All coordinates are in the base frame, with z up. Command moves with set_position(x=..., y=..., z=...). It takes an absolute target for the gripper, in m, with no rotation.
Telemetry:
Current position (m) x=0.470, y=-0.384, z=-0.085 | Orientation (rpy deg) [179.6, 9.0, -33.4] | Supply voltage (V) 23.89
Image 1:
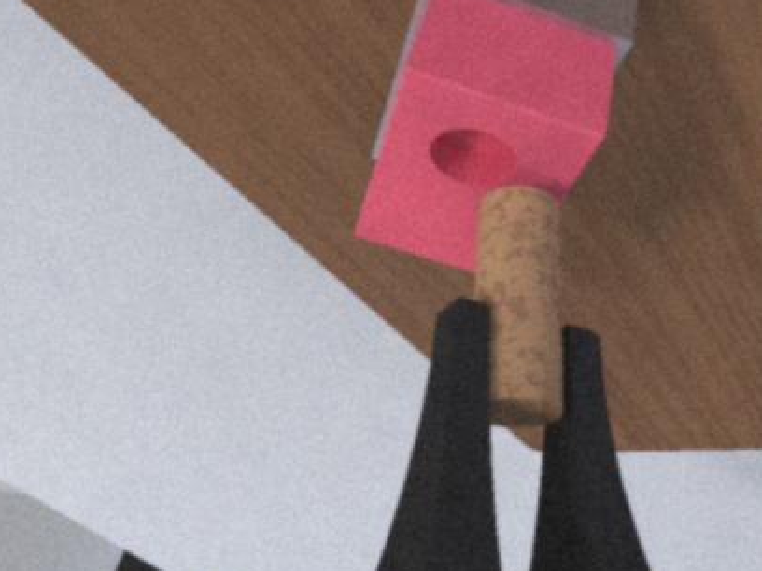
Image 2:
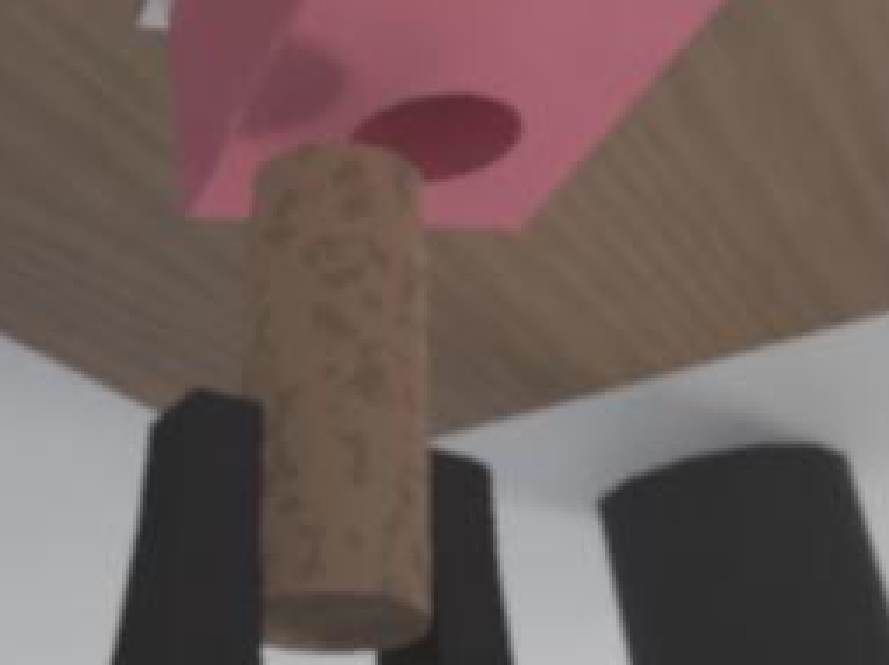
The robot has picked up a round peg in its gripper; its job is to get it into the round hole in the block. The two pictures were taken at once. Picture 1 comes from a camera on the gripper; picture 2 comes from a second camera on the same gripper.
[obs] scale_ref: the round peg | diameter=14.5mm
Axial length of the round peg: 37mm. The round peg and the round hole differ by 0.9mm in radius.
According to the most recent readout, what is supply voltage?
23.89 V
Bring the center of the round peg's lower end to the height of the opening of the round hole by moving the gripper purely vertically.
set_position(x=0.470, y=-0.384, z=-0.091)
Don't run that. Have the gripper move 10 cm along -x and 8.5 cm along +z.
set_position(x=0.370, y=-0.384, z=0.000)
